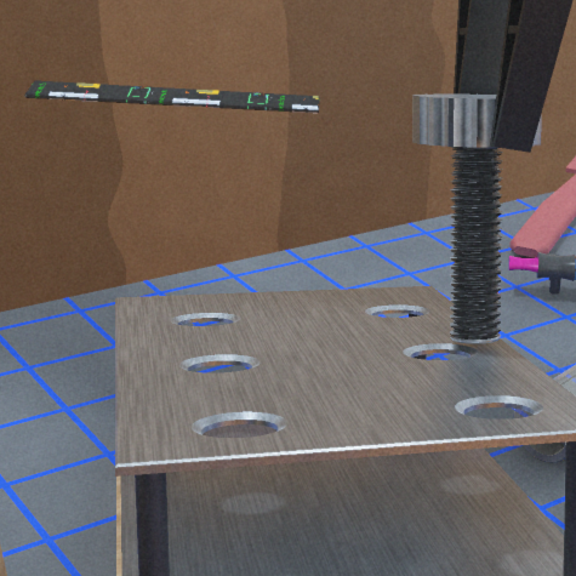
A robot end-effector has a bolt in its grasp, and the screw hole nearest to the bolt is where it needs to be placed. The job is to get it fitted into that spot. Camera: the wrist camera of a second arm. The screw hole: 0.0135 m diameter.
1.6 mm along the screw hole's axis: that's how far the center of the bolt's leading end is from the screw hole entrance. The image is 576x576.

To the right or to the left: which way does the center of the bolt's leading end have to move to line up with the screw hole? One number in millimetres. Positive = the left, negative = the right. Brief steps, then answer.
Tip at (475, 338), screw hole at (440, 351)
Gap along the axis ≈ 1.6 mm
Pushed straight in, it lands at (475, 345)
Its miss has a component of 34.6 px to the right
Scale that way ≈ 4.42 px/mm
Offset = 34.6 / 4.42 = 7.8 mm
So: 7.8

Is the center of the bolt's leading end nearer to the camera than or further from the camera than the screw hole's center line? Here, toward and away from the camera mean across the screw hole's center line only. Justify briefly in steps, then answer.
Tip at (475, 338), screw hole at (440, 351)
Gap along the axis ≈ 1.6 mm
Pushed straight in, it lands at (475, 345)
Its miss has a component of 6.4 px further from the camera
Scale that way ≈ 0.98 px/mm
Offset = 6.4 / 0.98 = 6.5 mm
So: further

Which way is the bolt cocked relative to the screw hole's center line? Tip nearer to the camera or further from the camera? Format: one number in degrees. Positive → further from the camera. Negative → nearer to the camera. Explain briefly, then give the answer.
If it were straight, the bolt would be seen about 78° from end-on
It's seen about 78° from end-on
Its back end leans 78 - 78 = 0°
So: 0
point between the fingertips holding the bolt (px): (488, 144)
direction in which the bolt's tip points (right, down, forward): [-0.02, 0.98, 0.18]
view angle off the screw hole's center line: 77 degrees
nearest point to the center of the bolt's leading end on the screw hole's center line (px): (440, 344)
